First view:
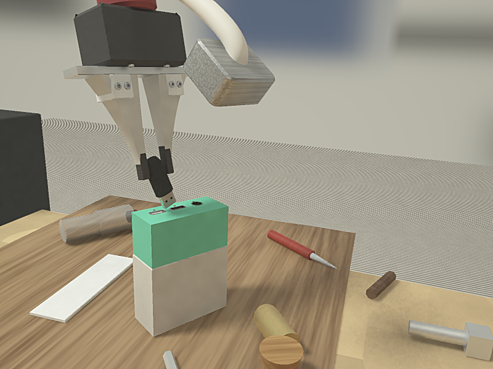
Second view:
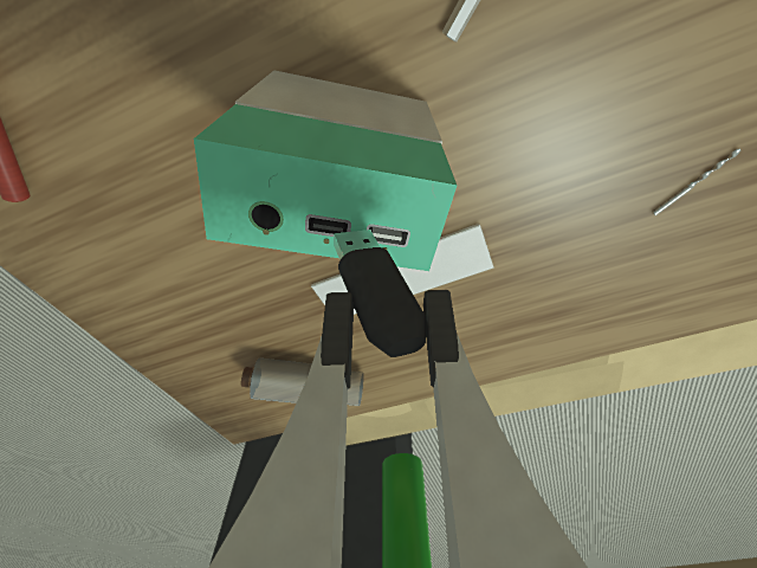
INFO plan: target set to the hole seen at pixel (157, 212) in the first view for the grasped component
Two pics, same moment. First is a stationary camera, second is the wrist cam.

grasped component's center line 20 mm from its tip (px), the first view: (161, 184)
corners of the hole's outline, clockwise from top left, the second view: (369, 225), (408, 232), (405, 245), (367, 239)
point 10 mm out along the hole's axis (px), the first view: (157, 200)
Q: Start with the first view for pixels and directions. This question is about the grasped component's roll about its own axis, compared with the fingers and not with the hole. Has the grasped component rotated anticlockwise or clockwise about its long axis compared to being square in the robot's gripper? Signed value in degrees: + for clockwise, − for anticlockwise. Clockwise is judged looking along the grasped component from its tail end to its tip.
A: 9
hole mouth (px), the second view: (387, 235)
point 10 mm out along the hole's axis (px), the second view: (388, 253)
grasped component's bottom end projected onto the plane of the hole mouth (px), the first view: (169, 209)
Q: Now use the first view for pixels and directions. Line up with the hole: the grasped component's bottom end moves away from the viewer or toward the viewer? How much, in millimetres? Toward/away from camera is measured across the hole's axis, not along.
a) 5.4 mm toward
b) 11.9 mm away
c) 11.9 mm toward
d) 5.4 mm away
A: a
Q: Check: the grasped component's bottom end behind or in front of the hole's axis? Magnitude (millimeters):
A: behind, 5.4 mm
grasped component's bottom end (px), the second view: (351, 236)
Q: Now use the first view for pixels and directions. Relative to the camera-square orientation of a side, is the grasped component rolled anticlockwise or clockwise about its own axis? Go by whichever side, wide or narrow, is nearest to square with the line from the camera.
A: anticlockwise
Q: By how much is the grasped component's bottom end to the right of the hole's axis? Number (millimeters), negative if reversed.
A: 10.2
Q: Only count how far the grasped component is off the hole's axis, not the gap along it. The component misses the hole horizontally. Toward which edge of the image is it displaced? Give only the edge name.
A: right
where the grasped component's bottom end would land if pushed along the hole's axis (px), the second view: (352, 229)
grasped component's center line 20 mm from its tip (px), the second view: (372, 279)
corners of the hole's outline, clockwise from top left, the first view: (148, 212), (162, 209), (165, 211), (151, 214)
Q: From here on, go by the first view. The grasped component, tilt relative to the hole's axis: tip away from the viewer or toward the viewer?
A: away
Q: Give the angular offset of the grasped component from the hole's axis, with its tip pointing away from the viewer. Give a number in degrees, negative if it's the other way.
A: 8
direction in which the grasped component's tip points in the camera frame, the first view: [0.26, 0.85, 0.46]
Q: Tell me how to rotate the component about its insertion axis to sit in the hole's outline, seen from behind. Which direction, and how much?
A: Clockwise, 4 degrees
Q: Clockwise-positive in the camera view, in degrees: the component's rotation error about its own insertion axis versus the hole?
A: -4°
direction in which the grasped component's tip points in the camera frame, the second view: [-0.36, -0.66, 0.66]
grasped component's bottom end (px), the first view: (169, 204)
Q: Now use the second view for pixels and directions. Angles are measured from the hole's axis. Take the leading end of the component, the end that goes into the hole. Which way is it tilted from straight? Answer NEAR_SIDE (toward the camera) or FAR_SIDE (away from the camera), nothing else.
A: NEAR_SIDE
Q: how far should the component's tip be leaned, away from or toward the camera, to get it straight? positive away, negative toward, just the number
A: +5°
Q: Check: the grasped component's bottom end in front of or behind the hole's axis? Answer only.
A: in front
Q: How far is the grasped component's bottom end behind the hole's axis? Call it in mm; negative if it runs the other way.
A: -1.7
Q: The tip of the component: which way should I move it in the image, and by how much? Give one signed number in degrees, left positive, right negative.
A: -20°
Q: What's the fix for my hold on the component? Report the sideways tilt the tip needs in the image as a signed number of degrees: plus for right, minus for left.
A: 20°
